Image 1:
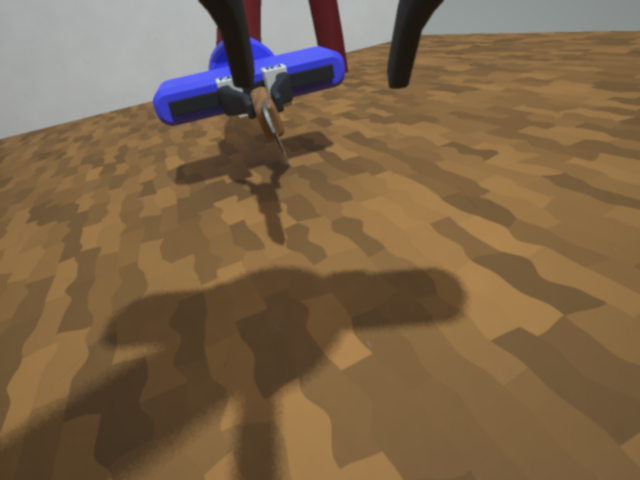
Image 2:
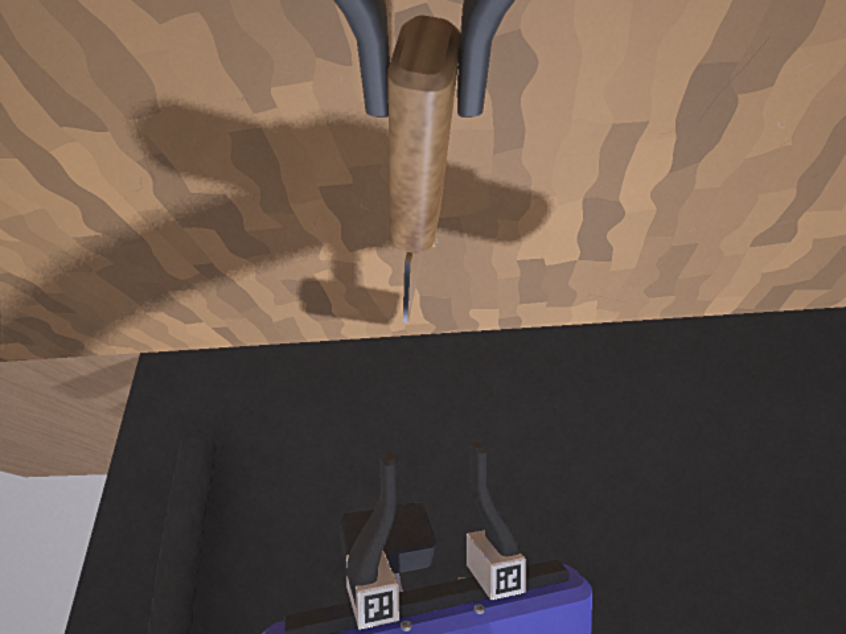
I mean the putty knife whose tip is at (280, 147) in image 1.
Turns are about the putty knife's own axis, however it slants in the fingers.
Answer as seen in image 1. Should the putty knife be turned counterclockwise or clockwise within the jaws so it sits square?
Clockwise

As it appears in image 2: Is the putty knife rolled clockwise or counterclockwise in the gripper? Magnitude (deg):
Clockwise, 10°

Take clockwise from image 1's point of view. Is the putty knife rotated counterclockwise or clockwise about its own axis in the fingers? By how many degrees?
Counterclockwise, 10°

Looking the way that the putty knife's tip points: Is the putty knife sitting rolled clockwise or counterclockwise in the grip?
Clockwise
